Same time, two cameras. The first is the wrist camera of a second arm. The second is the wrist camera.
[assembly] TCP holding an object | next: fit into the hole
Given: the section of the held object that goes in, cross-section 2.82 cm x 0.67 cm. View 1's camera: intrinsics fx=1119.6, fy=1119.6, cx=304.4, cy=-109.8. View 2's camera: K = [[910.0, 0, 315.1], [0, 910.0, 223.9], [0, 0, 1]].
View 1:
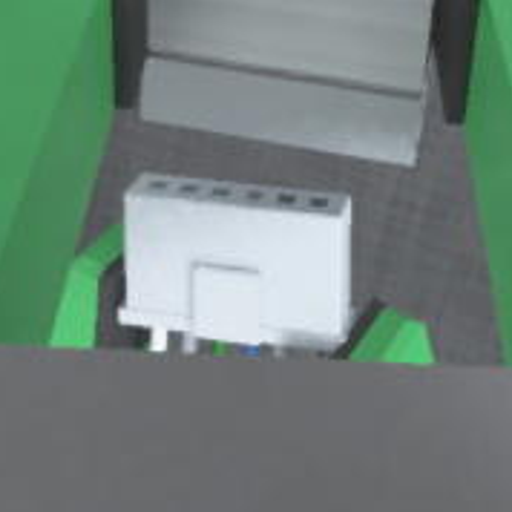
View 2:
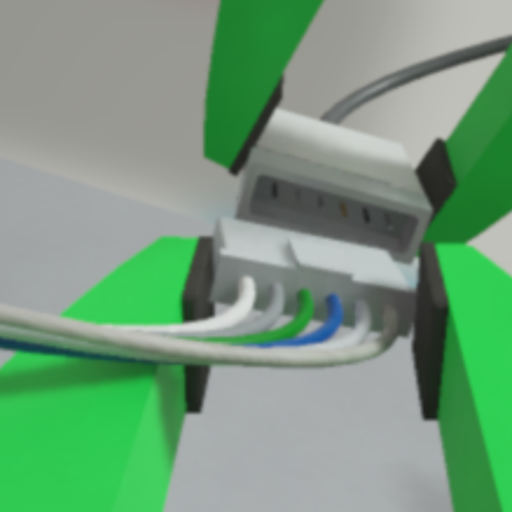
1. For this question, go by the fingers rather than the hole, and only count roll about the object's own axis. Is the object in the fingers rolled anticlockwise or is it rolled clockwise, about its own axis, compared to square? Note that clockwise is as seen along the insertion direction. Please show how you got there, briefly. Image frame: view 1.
Across its leading end, its midline runs from (132, 182) to (346, 205)
Square in the fingers, that would run from (144, 171) to (338, 217)
So it's rolled about 14° clockwise
Answer: clockwise
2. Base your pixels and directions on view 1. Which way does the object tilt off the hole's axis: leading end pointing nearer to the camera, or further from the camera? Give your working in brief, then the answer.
Leading end at (237, 193)
10 mm back along its center line: (237, 266)
If it were straight, that would be at (232, 262)
The difference has a component of 4.9 px nearer to the camera
At about 4.66 px/mm, that's 4.9 / 4.66 = 1.1 mm
Its back end leans asin(1.1 / 10) = 6° that way, so its leading end points further from the camera
Answer: further
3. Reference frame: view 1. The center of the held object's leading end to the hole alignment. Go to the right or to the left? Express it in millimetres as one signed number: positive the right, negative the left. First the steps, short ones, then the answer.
Leading end at (237, 193), hole at (284, 121)
Gap along the axis ≈ 12.8 mm
Pushed straight in, it lands at (243, 102)
Its miss has a component of 41.8 px to the left
Scale that way ≈ 8.21 px/mm
Offset = 41.8 / 8.21 = 5.1 mm
Answer: 5.1
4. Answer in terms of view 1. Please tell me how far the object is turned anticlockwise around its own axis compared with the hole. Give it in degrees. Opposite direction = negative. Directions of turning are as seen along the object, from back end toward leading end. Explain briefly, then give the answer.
Across its leading end, its midline runs from (132, 182) to (346, 205)
Matched to the hole, that would run from (131, 183) to (347, 204)
So it's rolled about 1° anticlockwise
Answer: 1
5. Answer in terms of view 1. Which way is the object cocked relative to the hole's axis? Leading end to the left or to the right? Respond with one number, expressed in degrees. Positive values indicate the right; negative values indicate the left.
-4
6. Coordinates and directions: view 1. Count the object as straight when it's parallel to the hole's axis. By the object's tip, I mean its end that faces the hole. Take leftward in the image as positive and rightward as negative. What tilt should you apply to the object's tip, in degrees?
-4°
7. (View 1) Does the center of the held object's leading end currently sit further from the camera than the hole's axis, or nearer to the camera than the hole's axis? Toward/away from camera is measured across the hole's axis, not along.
further
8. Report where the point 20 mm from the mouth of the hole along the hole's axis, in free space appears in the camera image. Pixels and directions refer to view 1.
(272, 265)
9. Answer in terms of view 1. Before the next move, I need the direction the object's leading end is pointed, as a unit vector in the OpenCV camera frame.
[0.01, -0.98, -0.17]
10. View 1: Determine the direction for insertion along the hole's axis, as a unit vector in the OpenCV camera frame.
[0.08, -0.96, -0.27]
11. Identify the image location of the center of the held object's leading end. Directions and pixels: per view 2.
(299, 253)
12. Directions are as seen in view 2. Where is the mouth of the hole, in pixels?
(334, 215)
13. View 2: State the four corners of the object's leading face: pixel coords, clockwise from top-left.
(217, 215), (388, 251), (376, 288), (207, 255)
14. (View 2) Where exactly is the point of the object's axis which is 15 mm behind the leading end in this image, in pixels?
(314, 290)
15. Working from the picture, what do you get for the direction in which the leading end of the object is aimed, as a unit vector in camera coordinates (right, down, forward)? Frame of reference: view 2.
[-0.17, -0.32, 0.93]
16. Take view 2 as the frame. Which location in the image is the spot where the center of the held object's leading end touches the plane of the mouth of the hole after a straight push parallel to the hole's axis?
(296, 222)
